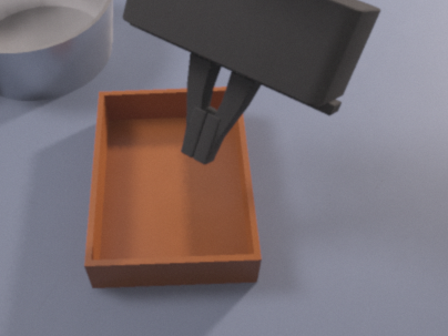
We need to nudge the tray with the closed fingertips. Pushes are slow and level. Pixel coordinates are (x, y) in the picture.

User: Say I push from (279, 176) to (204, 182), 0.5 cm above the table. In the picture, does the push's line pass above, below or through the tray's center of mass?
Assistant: Through it

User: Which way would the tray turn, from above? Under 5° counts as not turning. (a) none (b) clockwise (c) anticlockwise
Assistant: a
